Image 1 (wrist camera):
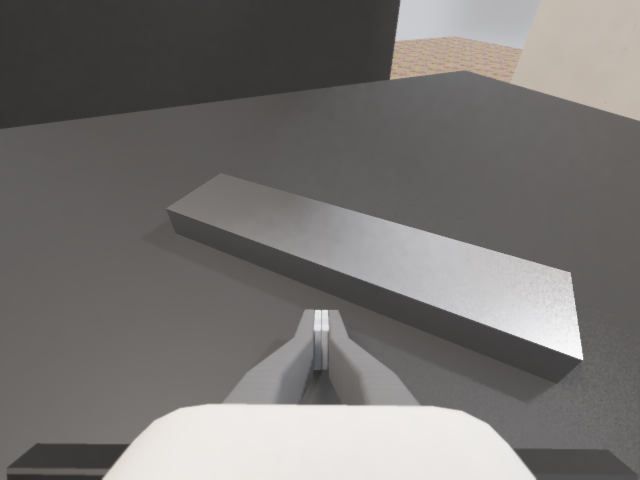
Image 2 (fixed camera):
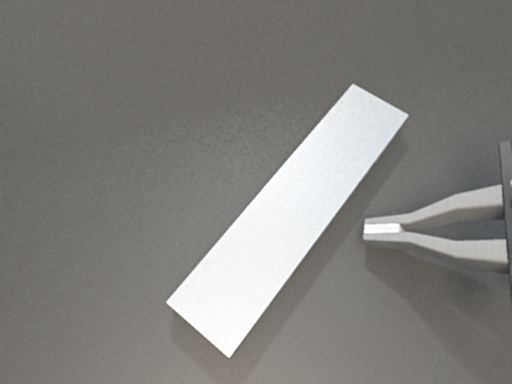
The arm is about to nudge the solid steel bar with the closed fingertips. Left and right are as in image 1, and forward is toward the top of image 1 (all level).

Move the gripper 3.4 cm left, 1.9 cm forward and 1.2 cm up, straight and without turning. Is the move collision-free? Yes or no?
Yes

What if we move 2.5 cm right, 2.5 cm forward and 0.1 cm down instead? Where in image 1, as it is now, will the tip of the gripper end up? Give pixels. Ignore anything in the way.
(376, 281)

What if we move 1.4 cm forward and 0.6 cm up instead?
(321, 290)
